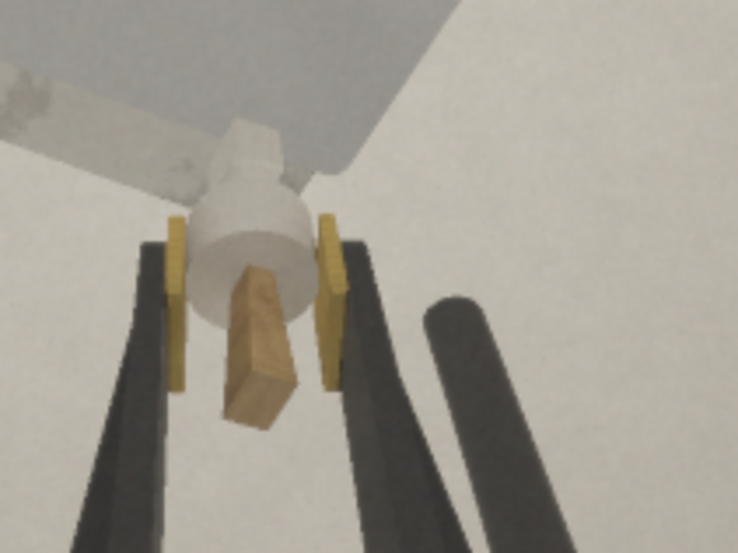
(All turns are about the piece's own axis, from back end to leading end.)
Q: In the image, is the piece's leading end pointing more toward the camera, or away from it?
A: Away

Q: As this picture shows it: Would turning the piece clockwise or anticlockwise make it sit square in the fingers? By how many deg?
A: Anticlockwise, 23°

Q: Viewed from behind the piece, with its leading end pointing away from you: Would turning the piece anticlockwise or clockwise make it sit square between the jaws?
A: Anticlockwise

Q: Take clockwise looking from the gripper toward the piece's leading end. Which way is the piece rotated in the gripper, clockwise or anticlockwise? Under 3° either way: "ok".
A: Clockwise

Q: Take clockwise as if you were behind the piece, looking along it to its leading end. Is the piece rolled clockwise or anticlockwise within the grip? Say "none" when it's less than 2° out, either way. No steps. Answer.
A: Clockwise
